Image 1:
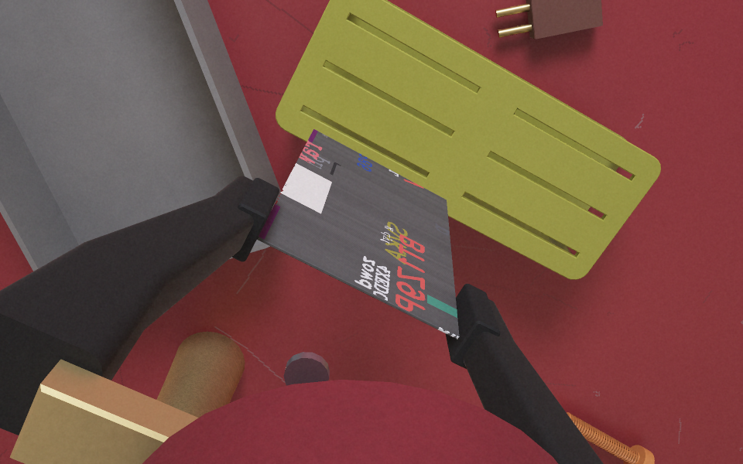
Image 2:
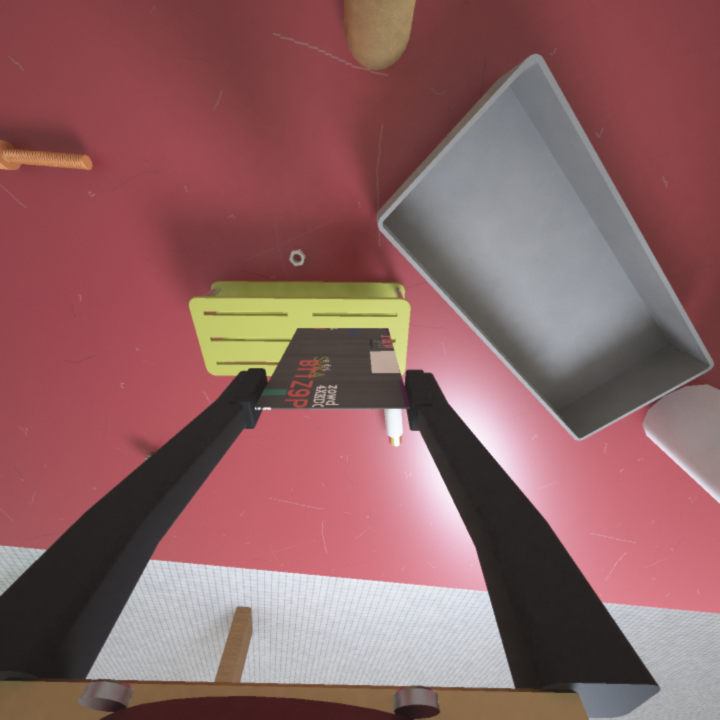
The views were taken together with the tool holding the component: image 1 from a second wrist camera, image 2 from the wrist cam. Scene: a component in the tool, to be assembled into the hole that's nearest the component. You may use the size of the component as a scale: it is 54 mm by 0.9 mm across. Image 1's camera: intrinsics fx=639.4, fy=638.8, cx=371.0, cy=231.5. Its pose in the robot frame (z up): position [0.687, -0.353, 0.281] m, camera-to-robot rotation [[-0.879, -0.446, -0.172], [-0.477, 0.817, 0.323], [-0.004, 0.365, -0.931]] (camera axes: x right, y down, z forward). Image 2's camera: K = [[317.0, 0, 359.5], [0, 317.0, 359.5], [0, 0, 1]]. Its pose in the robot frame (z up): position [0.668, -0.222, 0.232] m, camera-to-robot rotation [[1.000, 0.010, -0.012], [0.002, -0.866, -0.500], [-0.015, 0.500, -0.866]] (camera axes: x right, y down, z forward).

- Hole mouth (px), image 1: (366, 142)
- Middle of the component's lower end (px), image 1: (380, 165)
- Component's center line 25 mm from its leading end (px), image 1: (376, 192)
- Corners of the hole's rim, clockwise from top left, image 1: (303, 106), (429, 173), (426, 178), (301, 111)
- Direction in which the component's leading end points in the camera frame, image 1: [0.07, -0.43, 0.90]
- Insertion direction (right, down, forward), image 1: [0.00, -0.37, 0.93]
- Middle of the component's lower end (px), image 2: (342, 328)
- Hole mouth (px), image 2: (354, 314)
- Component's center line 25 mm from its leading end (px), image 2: (340, 344)
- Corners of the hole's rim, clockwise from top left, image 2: (312, 312), (396, 313), (396, 316), (312, 315)
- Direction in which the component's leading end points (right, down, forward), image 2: [-0.01, -0.41, 0.91]
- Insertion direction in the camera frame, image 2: [0.02, -0.50, 0.87]
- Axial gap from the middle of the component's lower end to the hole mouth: 22.2 mm
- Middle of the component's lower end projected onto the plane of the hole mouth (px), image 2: (345, 314)
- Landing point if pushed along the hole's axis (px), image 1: (380, 150)

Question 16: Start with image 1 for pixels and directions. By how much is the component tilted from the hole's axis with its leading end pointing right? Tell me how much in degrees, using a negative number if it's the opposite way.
4

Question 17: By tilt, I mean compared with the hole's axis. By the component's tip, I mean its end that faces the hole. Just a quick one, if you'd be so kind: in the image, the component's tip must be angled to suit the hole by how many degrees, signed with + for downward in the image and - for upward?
+4°

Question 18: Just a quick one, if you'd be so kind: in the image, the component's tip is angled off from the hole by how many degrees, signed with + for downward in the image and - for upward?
-4°

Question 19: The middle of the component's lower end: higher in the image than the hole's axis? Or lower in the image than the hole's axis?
Lower

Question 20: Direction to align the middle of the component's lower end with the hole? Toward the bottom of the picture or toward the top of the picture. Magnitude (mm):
Up, 3.0 mm
